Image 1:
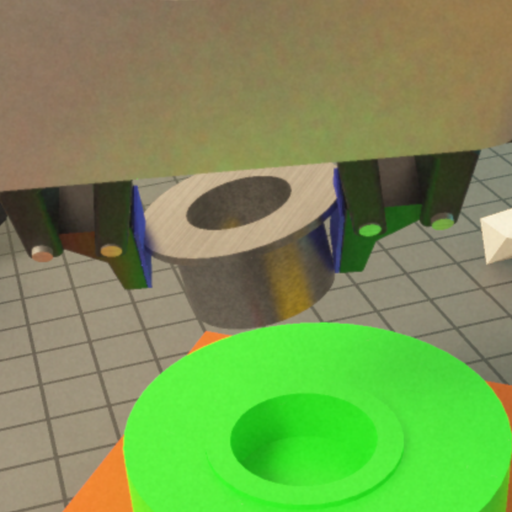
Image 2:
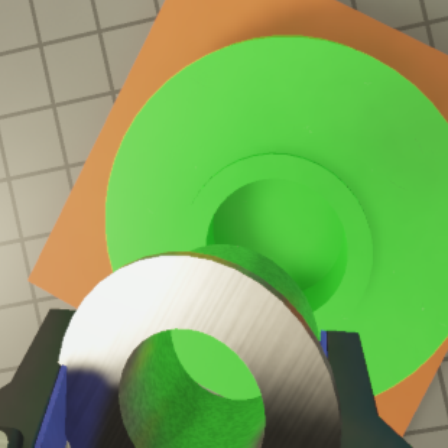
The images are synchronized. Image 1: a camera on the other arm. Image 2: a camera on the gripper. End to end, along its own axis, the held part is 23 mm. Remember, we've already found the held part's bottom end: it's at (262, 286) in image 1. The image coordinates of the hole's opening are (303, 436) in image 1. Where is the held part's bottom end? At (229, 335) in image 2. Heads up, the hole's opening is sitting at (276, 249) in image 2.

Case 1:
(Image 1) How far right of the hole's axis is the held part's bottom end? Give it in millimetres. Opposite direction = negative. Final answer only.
-8.1
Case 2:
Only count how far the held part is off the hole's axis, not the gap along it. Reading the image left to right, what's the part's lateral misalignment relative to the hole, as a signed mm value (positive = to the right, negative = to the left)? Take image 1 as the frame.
-8.1 mm
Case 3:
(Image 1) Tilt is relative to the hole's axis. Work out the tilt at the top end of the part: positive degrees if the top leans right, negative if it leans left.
-11°
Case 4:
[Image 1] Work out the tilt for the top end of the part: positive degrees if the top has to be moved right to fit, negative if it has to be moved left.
+11°
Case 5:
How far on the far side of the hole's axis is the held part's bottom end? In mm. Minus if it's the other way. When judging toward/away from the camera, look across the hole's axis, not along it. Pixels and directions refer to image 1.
+0.2
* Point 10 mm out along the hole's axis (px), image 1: (301, 406)
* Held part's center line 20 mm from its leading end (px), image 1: (241, 213)
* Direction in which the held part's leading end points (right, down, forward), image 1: [0.29, 0.81, 0.52]
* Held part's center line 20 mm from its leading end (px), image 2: (195, 396)
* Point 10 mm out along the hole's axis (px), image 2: (275, 264)
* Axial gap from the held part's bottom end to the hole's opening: 46.5 mm
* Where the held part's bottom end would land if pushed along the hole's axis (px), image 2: (246, 245)
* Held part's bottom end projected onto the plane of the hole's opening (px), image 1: (272, 437)
